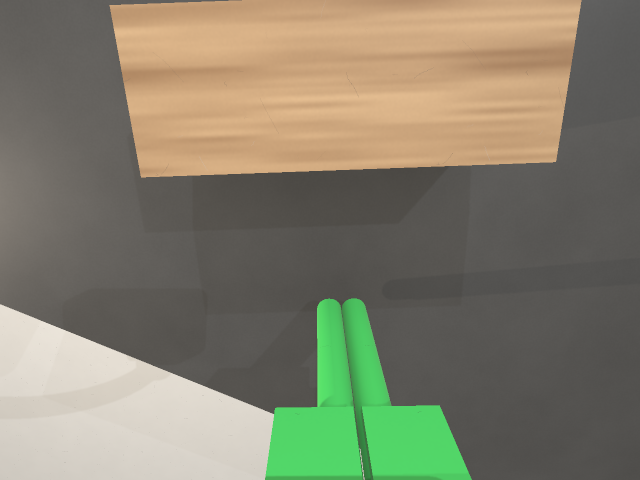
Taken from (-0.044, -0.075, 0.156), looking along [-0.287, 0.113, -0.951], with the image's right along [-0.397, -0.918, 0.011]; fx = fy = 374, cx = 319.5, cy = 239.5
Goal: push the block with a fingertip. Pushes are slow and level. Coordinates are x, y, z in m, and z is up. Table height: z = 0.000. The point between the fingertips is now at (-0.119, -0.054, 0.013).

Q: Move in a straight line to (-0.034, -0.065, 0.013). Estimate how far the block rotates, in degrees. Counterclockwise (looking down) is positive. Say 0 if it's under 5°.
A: -23
